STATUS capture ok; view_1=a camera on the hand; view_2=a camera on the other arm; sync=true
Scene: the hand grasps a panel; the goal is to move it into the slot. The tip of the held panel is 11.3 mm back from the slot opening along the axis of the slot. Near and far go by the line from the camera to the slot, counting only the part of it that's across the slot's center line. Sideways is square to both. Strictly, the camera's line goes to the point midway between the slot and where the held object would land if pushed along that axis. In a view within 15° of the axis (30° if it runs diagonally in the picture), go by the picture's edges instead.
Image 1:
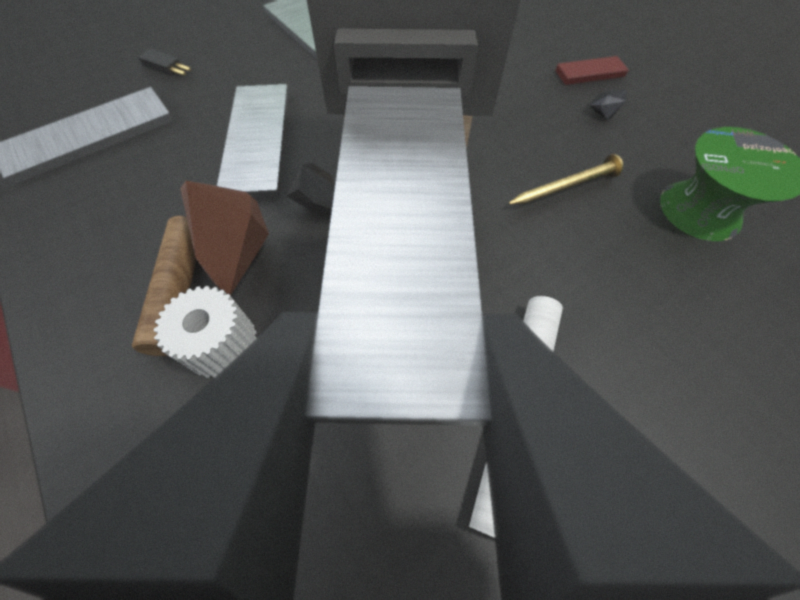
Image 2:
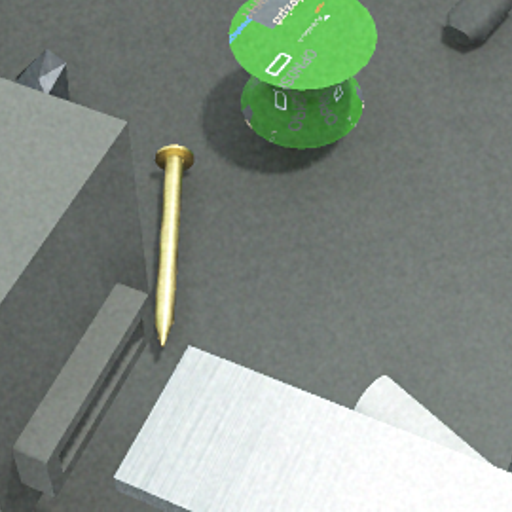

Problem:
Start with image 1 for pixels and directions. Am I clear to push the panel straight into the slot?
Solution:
Yes. It's lined up and straight, so guide it straight in.
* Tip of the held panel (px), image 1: (404, 95)
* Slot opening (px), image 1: (405, 70)
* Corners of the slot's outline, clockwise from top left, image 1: (348, 57), (463, 58), (459, 83), (351, 82)
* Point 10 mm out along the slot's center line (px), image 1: (405, 91)
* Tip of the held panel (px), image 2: (153, 415)
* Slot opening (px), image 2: (104, 392)
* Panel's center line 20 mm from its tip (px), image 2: (242, 452)
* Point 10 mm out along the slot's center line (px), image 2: (147, 410)
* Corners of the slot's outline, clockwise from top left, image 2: (142, 317), (144, 336), (63, 473), (58, 455)
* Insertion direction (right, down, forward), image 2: [-0.93, -0.28, 0.25]
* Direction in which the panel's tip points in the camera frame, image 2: [-0.93, -0.28, 0.25]
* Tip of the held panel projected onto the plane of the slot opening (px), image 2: (103, 394)
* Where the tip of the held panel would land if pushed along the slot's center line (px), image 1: (404, 72)
